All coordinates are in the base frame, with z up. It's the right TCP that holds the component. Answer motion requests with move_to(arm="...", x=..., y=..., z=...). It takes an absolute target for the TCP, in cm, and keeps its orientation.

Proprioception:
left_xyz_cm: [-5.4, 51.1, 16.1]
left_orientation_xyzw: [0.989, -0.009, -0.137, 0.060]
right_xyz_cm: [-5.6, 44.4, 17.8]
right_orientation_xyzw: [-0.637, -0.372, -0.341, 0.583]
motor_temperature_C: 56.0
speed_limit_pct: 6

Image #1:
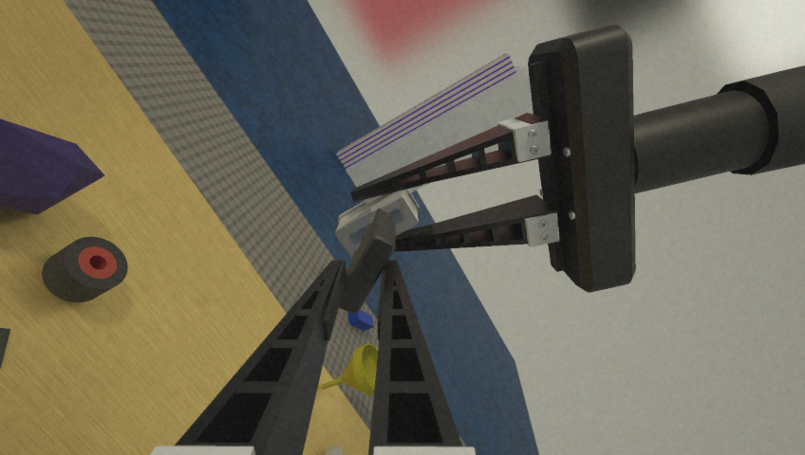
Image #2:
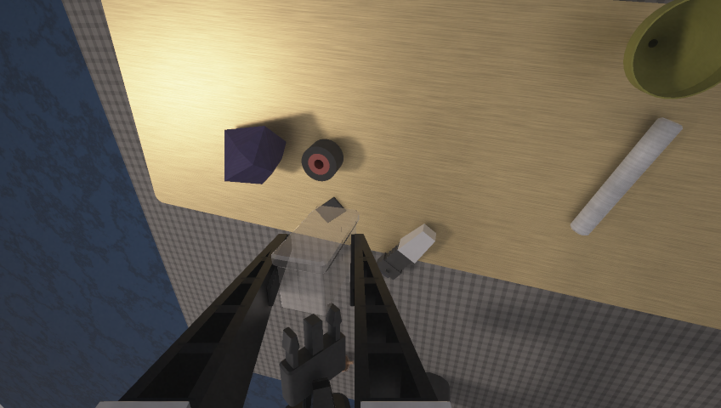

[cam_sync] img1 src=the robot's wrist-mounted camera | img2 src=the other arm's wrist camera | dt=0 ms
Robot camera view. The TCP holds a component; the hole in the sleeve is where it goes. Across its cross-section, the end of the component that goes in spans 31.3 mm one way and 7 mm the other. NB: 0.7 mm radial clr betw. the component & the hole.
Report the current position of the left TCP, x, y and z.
[-5.4, 51.1, 16.1]
